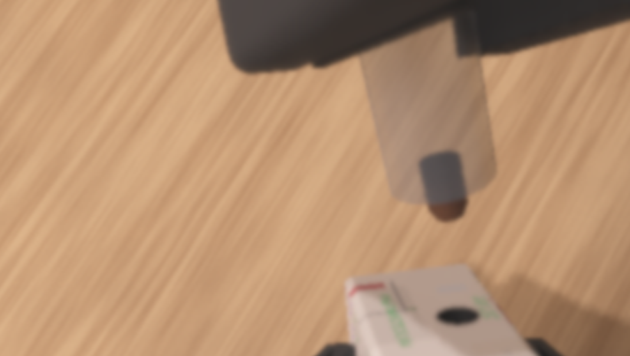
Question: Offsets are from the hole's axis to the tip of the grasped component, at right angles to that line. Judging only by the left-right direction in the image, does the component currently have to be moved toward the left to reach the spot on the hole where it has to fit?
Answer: No

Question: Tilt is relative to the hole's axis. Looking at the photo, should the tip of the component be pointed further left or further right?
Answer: It should be pointed further left.

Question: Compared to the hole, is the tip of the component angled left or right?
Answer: Right.

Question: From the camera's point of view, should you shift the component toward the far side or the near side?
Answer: The near side

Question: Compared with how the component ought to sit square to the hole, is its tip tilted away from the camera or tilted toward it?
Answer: Away from the camera
